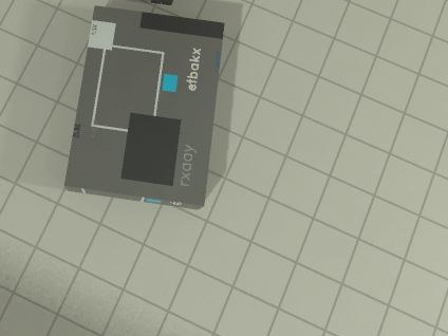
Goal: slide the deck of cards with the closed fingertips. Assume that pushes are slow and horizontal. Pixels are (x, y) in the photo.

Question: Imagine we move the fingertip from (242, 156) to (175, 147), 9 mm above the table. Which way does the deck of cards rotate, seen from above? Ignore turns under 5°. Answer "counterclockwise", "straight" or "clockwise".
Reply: clockwise
